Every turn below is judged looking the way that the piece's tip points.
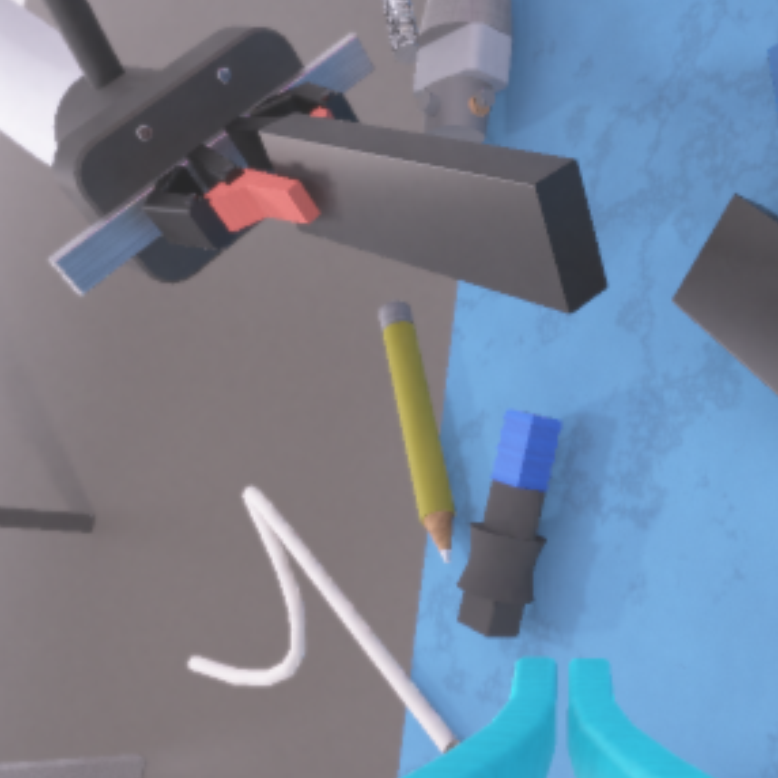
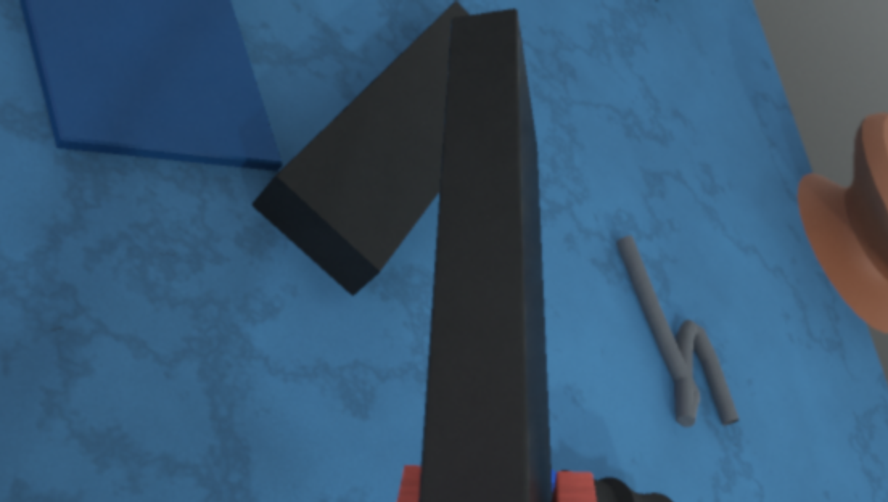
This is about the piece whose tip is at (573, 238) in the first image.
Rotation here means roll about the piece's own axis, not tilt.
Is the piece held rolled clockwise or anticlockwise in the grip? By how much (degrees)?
Anticlockwise, 11.3°
